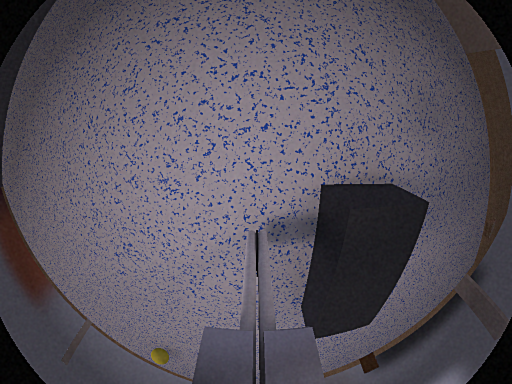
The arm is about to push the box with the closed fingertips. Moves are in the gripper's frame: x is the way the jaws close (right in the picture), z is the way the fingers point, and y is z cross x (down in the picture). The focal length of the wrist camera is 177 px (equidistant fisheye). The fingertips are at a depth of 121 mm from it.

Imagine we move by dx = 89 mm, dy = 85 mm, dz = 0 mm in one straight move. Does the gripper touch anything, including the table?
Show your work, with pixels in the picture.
Path of the gripper's tip: (256, 243) to (339, 303)
Height above the table: 13 mm to 13 mm
After 58 mm, a finger hits the box at (314, 272).
Answer: Yes
